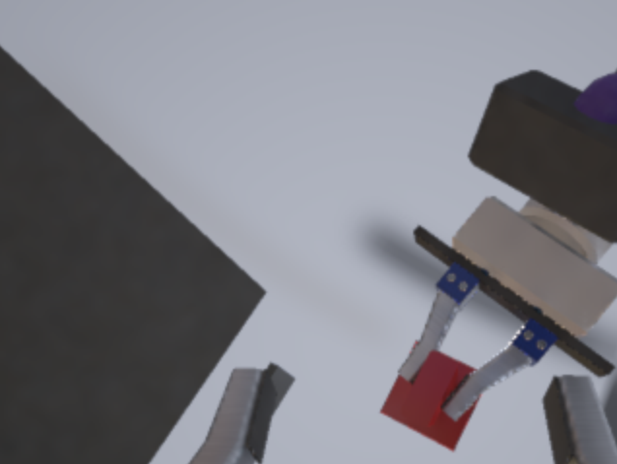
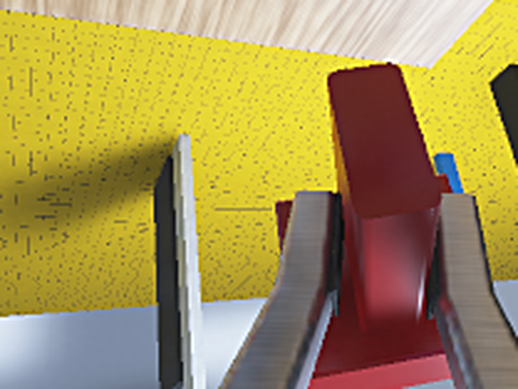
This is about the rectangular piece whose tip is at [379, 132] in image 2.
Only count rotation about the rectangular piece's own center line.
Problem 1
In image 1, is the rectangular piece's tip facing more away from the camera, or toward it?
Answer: Toward
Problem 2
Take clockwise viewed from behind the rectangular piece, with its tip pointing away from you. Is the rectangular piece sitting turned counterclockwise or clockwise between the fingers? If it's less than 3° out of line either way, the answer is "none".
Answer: Clockwise
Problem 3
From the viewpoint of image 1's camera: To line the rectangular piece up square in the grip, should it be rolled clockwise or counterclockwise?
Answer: Clockwise
